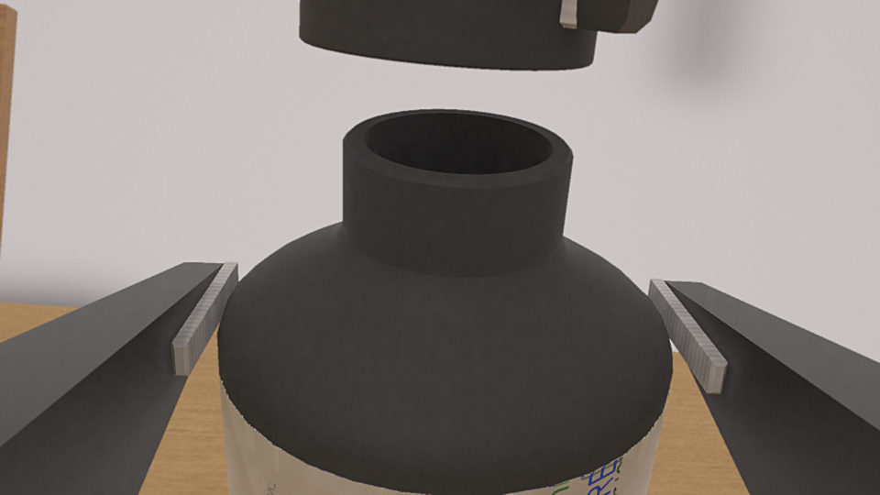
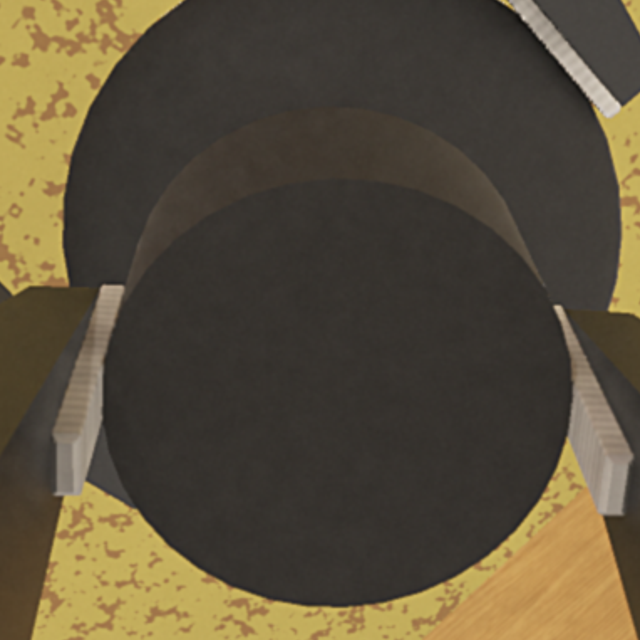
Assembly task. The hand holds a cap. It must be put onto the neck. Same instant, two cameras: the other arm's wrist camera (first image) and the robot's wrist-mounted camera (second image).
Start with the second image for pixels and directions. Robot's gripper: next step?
Tilt the cap's rear end 3.2° to the left and 5.5° nearer to the camera, pivoting on its leading end. Shift the cap 1 mm to the right and 4 mm further from the camera. Then push it straight on.
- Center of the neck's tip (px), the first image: [458, 140]
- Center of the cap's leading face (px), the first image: [446, 49]
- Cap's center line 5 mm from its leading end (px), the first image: [449, 8]
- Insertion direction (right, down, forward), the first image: [-0.05, 0.90, 0.44]
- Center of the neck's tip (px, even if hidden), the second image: [337, 305]
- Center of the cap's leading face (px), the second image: [331, 300]
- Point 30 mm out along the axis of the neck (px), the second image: [331, 406]
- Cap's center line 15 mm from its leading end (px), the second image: [336, 367]
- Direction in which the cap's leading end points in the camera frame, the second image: [-0.05, -0.35, 0.93]
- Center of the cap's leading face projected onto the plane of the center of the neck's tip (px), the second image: [333, 266]
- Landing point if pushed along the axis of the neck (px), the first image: [440, 147]
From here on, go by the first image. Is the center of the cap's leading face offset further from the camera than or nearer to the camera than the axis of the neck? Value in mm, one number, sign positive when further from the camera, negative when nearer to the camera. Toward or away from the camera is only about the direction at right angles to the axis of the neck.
-3
